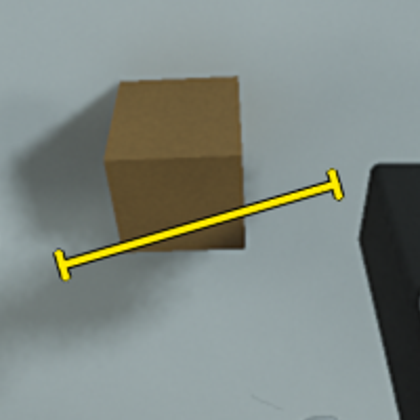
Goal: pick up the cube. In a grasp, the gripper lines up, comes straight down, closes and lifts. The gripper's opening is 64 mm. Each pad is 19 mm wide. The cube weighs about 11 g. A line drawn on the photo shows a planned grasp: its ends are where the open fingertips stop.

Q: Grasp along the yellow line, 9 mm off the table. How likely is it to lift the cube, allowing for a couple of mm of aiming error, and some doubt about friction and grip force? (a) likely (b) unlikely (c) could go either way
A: b
